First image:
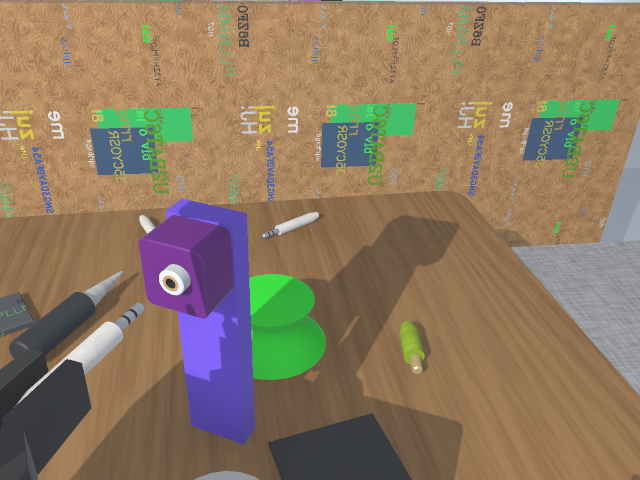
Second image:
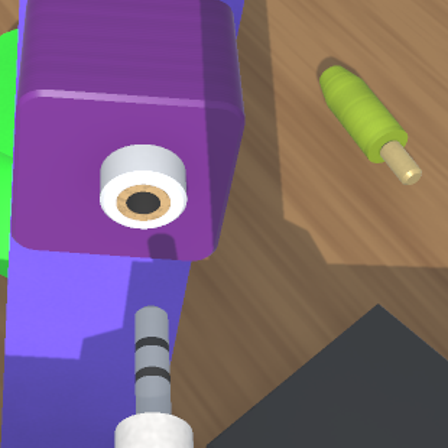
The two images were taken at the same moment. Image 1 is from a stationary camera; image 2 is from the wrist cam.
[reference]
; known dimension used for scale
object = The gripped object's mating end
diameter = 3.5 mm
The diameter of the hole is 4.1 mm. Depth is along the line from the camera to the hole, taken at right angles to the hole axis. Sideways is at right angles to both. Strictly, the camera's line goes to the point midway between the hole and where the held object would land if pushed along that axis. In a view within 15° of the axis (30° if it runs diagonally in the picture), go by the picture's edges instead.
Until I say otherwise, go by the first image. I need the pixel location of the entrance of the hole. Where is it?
(170, 283)

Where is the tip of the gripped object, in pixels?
(141, 306)

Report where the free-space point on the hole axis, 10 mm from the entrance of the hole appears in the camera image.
(153, 299)

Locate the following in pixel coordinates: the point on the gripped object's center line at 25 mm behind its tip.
(88, 354)

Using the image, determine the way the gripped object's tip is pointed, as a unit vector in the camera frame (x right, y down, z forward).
[0.37, -0.47, 0.80]

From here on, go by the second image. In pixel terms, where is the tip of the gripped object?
(151, 312)

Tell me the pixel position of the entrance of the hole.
(143, 202)

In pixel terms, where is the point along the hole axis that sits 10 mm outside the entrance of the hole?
(144, 271)

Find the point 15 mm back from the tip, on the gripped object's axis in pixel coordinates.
(154, 443)

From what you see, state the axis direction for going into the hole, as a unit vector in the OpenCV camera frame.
[0.05, -0.64, 0.76]

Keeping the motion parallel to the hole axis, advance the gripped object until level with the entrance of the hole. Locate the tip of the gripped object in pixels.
(148, 191)

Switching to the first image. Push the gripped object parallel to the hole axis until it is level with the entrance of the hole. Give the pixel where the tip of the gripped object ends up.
(170, 278)

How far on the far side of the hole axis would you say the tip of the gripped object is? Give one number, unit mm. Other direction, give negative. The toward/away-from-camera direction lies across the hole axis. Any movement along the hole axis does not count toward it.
-1.9

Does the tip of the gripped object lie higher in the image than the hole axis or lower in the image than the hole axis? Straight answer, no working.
Higher
